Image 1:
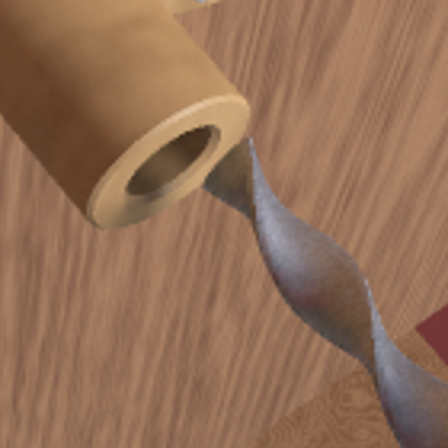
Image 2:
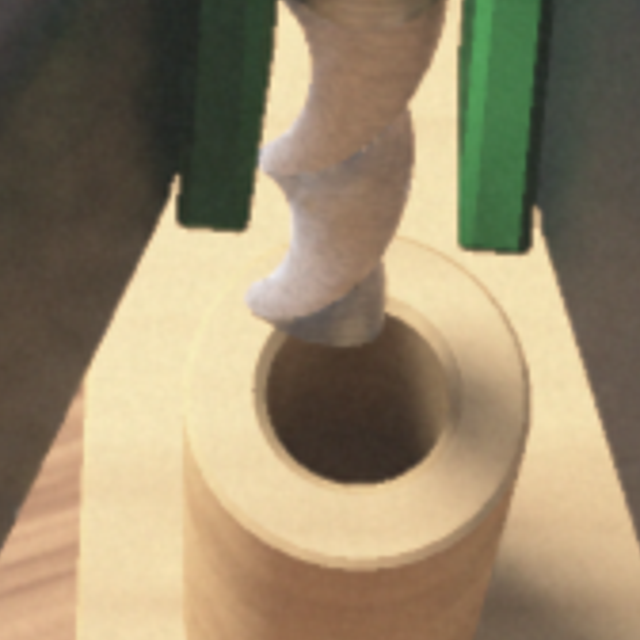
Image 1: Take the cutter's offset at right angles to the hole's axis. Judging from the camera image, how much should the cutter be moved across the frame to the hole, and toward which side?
3.5 mm toward the left
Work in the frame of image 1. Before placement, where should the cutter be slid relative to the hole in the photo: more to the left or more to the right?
It should be slid more to the left.
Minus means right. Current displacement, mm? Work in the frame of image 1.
-3.5 mm
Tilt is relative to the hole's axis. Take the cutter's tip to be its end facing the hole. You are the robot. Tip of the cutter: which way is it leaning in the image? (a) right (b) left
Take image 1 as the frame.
a
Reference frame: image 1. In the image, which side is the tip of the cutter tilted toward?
Right
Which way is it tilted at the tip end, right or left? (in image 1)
right
